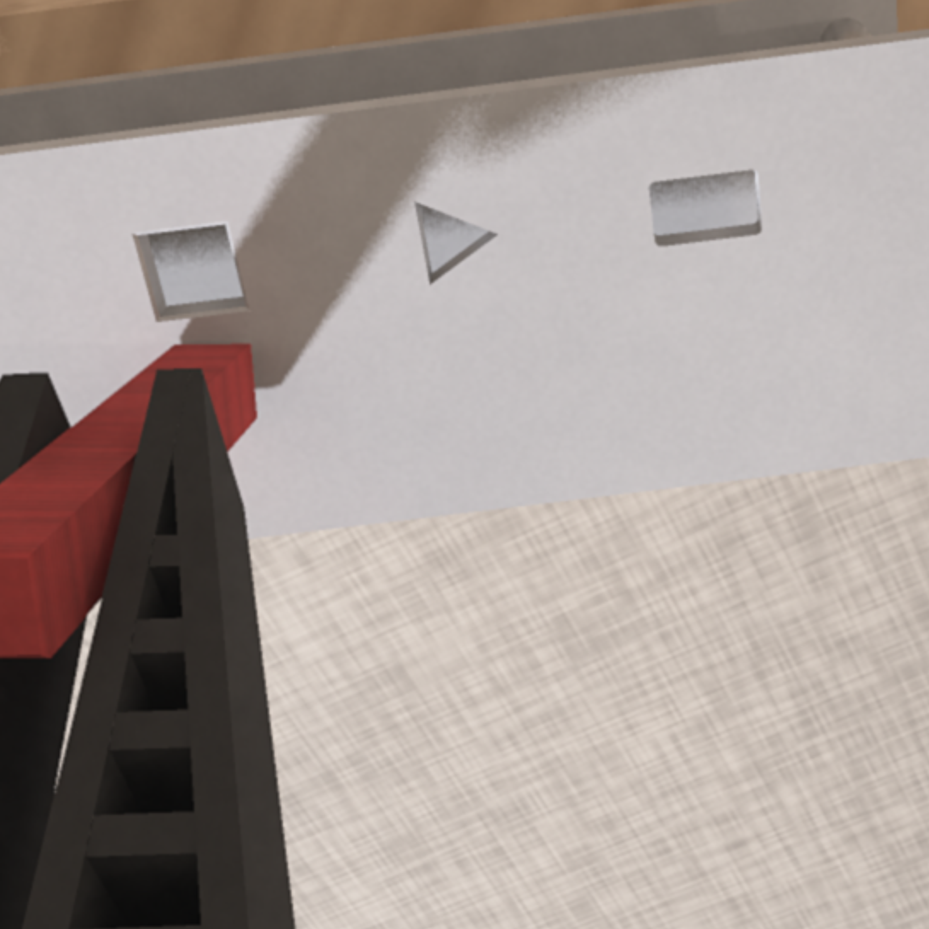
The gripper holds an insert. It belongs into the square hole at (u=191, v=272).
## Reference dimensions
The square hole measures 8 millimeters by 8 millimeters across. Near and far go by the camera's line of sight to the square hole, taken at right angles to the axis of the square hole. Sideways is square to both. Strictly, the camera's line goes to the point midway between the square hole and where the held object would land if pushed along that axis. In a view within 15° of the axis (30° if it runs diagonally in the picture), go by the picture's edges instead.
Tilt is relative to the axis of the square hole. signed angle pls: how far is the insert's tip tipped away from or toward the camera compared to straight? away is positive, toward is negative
+7°

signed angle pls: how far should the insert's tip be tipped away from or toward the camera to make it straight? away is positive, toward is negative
-7°

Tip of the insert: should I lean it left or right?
Left.

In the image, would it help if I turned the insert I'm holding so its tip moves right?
No

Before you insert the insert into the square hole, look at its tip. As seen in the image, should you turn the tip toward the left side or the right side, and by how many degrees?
The left side, 8 degrees

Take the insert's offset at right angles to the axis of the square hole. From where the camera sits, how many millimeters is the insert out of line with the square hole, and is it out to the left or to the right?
6.5 mm, to the right

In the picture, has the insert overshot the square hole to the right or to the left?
It has overshot to the right.

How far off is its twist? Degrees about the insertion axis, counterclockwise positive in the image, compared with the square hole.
-6

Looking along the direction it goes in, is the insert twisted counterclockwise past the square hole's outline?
No.

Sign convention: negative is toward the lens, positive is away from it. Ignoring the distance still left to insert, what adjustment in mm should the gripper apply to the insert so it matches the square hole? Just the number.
-8.3

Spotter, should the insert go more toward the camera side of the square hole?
Yes
